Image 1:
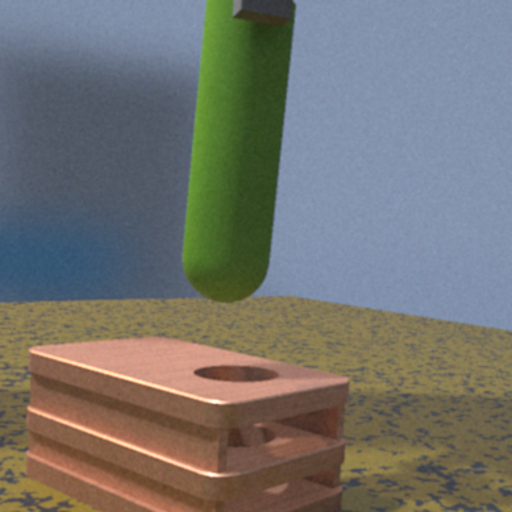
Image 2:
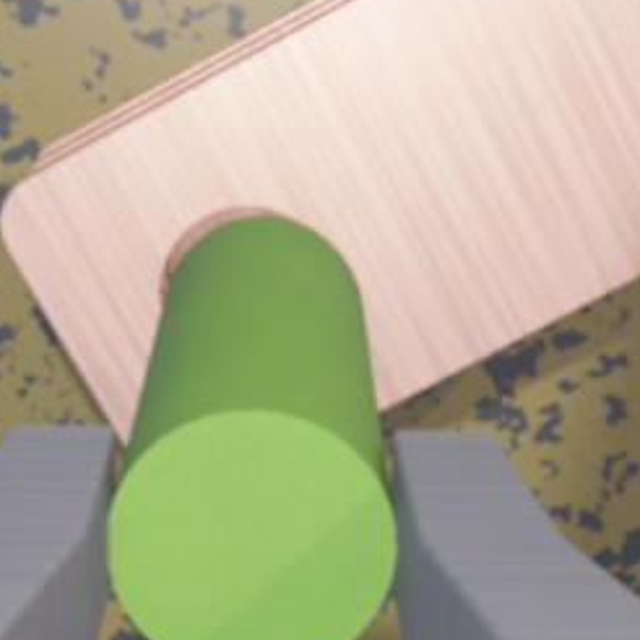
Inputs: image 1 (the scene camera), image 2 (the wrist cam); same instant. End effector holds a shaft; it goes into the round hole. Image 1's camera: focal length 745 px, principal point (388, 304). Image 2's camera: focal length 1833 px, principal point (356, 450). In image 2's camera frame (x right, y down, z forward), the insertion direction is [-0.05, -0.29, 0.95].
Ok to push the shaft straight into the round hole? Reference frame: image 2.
No. Swing the shaft's back end 3° up in the image, pivoting on its tip. Shift the shaft 2 mm left and 5 mm down in the image. Then guide it straight in.
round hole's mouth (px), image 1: (237, 373)
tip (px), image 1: (222, 301)
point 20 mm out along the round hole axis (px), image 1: (240, 305)
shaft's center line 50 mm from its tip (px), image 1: (239, 128)
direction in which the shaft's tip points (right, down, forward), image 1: [-0.12, 0.99, 0.09]
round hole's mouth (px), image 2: (248, 293)
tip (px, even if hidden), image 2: (264, 290)
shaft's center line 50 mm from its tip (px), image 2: (258, 413)
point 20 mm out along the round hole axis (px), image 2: (246, 326)
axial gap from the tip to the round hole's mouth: 21 mm
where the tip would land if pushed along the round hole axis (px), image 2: (265, 259)
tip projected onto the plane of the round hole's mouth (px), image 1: (218, 372)
